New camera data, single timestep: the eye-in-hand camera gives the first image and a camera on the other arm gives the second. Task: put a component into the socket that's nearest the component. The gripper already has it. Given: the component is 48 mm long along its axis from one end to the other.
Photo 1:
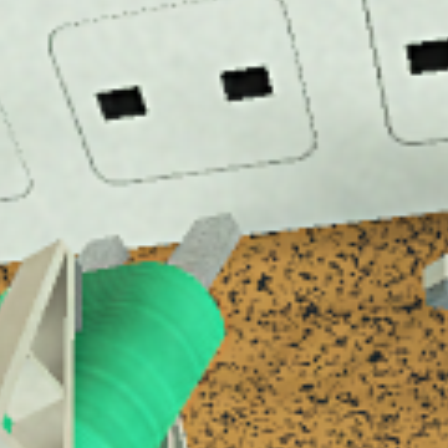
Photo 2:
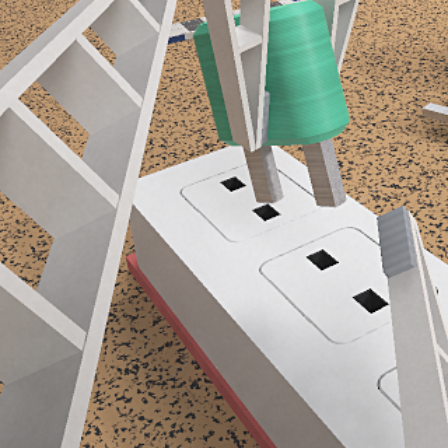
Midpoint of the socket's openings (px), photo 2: (345, 279)
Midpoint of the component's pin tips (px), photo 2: (300, 203)
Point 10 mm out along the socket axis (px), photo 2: (342, 246)
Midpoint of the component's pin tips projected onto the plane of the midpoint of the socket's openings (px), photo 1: (187, 144)
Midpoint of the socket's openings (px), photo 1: (183, 93)
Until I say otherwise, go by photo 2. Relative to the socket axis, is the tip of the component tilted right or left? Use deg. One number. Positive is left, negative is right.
-8
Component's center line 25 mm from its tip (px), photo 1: (84, 346)
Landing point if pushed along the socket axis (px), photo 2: (309, 291)
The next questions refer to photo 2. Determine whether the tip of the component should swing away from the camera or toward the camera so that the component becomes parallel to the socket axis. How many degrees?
Away, 15 degrees
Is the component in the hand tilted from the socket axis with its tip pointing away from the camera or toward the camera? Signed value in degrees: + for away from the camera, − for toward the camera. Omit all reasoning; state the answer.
-15
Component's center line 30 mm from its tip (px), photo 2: (270, 85)
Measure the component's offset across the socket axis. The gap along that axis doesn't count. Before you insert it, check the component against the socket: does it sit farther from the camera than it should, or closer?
Closer
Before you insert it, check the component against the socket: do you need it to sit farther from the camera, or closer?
Farther
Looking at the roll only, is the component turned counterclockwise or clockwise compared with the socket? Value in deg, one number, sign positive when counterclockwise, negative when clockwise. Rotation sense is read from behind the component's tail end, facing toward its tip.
+16
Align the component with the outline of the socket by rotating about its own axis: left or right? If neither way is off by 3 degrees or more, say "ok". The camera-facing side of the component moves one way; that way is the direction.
Left
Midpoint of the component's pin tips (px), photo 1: (163, 235)
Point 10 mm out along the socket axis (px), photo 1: (174, 125)
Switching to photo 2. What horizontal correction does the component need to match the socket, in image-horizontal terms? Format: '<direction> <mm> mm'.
right 9.5 mm
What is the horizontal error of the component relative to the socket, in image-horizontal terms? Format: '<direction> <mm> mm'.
left 9.5 mm
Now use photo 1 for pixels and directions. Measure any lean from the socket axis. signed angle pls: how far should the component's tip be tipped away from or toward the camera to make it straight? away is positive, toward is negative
+8°
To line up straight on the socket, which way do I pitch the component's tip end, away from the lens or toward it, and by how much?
Away from the lens, 8°
